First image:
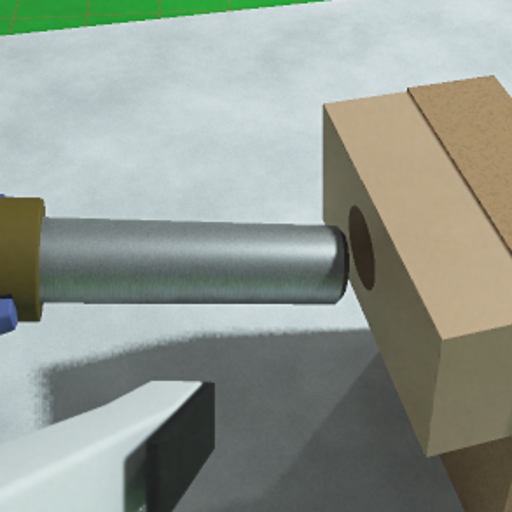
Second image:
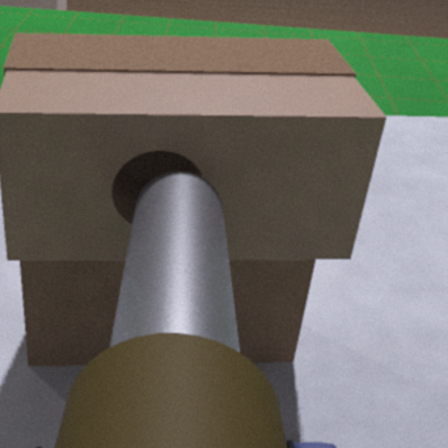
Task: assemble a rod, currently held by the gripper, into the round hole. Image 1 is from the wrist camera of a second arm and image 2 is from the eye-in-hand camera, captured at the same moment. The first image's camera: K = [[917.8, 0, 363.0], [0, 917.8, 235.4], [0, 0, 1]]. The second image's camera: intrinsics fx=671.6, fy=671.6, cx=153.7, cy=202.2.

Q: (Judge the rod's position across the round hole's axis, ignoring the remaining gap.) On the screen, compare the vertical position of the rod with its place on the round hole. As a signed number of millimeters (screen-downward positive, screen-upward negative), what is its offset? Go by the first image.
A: +3.8 mm
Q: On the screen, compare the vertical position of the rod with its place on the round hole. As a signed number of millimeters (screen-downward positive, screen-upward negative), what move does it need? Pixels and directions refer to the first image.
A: -3.8 mm
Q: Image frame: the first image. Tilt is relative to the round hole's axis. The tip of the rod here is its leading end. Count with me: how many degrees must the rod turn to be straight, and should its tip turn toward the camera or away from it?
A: 2 degrees, toward the camera.
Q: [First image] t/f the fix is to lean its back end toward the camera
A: false
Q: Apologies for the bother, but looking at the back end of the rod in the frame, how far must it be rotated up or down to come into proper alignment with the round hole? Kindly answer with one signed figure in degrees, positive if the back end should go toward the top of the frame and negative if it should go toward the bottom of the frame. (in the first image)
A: -12°
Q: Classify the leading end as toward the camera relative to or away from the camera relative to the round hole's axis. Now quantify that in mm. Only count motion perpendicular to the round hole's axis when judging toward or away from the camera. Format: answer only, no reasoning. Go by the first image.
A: 3.3 mm toward
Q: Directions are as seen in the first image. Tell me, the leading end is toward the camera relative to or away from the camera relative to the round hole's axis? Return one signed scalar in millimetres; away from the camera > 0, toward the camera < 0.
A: -3.3
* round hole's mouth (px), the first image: [361, 248]
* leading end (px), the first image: [340, 265]
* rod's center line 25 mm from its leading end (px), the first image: [256, 263]
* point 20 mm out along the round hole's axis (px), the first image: [296, 260]
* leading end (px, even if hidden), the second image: [179, 208]
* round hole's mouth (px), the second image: [158, 192]
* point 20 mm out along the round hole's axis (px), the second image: [164, 233]
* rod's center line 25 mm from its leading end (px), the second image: [177, 251]
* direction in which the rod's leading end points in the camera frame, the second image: [0.05, -0.39, 0.92]
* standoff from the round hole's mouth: 7.9 mm
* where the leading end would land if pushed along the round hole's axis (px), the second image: [176, 193]
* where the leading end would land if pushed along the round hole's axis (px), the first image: [366, 260]
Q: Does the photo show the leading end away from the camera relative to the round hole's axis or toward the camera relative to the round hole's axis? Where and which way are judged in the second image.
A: away
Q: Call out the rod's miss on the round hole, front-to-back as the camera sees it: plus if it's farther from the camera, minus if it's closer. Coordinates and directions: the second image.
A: +1.3 mm
